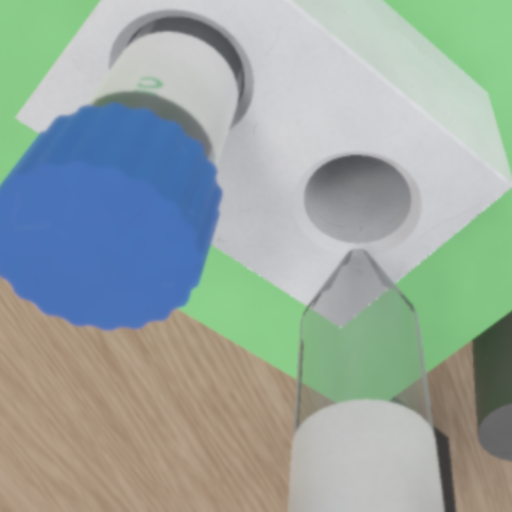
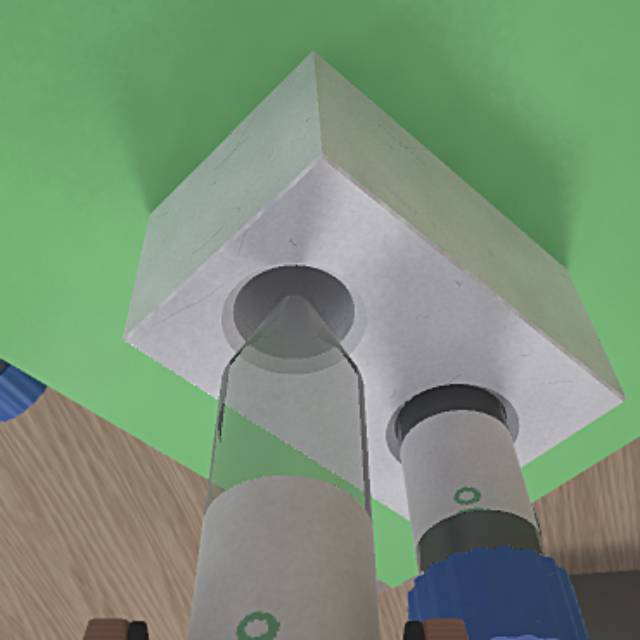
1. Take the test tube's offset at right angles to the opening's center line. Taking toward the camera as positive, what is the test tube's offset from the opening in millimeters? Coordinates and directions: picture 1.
-8 mm

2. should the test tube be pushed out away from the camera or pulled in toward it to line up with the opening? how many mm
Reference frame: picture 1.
pulled in toward the camera, 8 mm

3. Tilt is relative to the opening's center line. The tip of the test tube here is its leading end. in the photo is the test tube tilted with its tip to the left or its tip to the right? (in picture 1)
left
